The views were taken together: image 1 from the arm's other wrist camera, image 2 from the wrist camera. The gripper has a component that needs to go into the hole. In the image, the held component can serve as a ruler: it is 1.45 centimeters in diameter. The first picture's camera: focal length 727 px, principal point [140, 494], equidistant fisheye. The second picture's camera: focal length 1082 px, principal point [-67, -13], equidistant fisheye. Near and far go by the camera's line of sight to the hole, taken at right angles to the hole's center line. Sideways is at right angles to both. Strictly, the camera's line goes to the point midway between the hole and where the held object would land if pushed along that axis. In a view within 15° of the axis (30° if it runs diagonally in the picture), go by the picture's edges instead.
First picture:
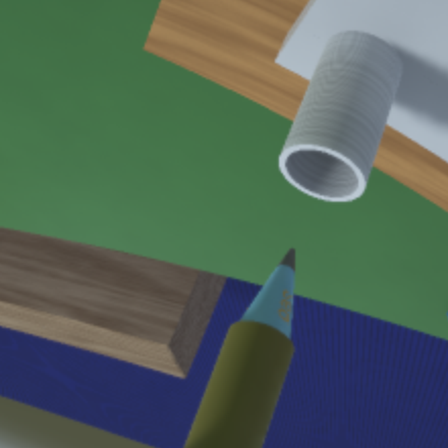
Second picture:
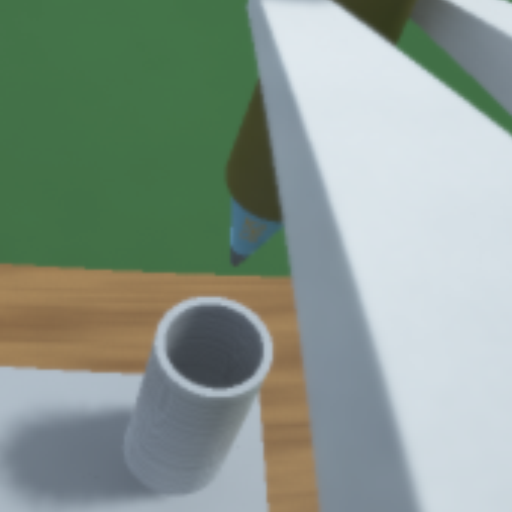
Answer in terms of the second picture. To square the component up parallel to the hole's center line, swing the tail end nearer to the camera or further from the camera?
Further

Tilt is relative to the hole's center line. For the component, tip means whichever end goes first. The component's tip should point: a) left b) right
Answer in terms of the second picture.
b

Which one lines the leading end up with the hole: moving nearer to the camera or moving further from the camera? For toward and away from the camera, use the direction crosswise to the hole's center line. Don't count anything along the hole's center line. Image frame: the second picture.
Nearer

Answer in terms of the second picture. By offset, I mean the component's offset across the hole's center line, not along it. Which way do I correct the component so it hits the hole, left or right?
right

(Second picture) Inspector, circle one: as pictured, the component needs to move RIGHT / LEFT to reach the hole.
Right
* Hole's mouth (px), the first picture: [321, 174]
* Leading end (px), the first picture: [292, 249]
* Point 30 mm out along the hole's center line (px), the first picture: [282, 278]
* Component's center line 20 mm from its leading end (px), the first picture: [268, 320]
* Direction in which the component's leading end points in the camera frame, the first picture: [0.35, -0.90, 0.25]
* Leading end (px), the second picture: [234, 262]
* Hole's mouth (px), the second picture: [214, 345]
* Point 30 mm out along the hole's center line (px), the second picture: [251, 242]
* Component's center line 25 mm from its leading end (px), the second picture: [273, 180]
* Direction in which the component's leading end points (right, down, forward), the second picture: [0.00, 0.67, 0.74]
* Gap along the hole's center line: 20.8 mm
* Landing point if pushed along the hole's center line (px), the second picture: [210, 331]
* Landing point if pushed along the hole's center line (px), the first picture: [318, 180]
